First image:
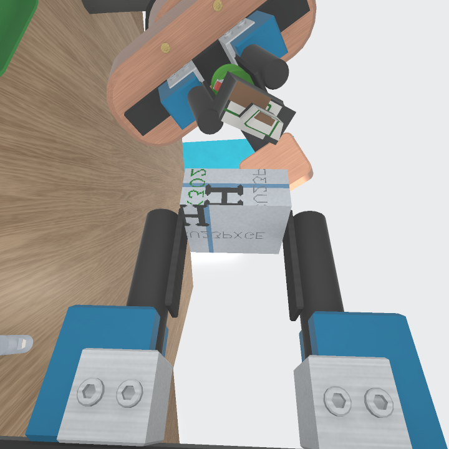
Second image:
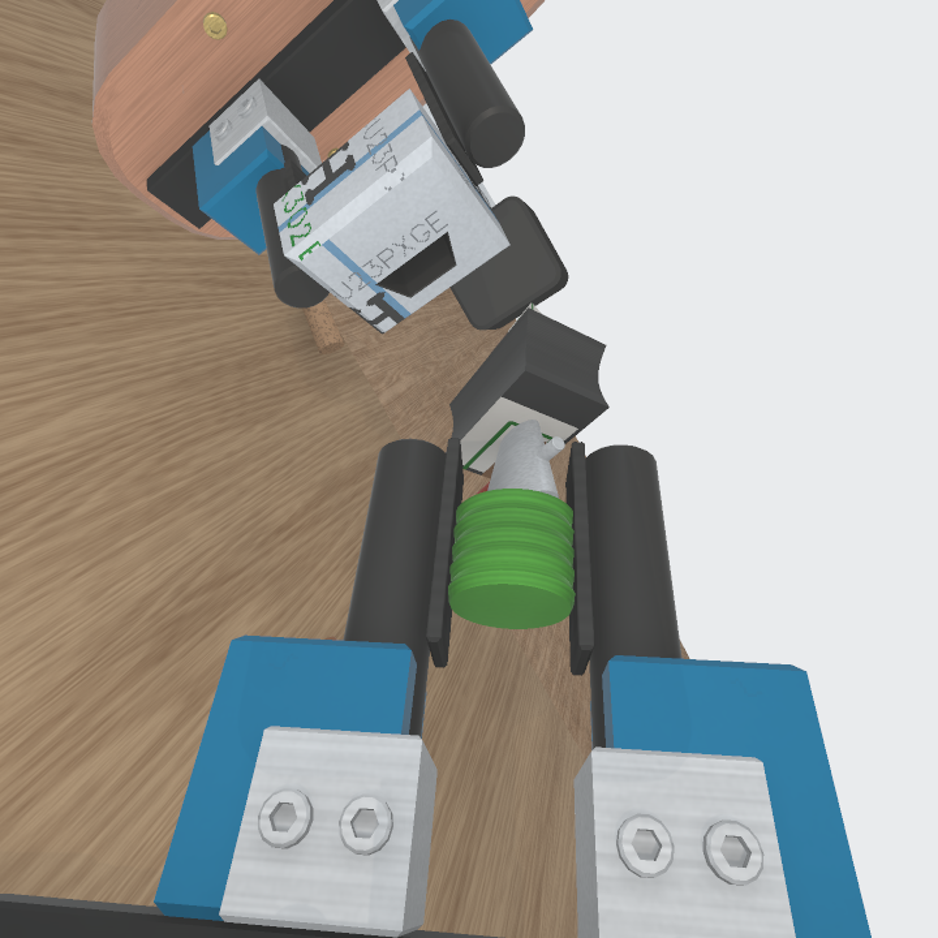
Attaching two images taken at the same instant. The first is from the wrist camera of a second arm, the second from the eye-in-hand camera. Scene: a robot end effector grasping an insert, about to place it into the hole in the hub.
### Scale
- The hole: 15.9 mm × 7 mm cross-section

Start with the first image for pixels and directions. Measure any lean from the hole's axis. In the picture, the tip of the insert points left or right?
right
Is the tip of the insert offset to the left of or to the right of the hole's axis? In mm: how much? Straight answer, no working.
Right, 11.3 mm
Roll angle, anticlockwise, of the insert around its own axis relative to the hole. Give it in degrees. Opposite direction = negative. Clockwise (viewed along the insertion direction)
+31
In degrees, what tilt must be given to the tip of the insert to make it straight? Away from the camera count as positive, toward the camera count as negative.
+12°
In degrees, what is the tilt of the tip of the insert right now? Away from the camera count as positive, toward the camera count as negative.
-12°
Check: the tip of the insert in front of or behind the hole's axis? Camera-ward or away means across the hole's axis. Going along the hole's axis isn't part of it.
In front
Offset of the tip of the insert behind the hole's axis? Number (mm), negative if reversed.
-8.5
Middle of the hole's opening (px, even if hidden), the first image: [236, 184]
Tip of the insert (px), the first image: [268, 126]
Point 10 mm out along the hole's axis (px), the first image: [236, 163]
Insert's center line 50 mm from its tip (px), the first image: [229, 84]
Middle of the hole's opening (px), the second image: [422, 270]
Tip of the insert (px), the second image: [524, 335]
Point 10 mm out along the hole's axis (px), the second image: [436, 308]
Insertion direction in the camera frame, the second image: [-0.28, -0.82, 0.49]
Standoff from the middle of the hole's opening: 18.3 mm
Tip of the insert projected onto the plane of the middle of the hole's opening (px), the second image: [492, 267]
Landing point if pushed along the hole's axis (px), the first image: [271, 164]
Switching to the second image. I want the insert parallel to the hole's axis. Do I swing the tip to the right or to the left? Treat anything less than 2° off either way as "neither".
Left
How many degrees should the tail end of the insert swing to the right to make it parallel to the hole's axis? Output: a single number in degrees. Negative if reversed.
+20
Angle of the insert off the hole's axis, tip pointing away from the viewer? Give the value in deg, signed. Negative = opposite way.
+9
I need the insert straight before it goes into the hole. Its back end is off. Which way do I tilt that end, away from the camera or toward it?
Away from the camera.
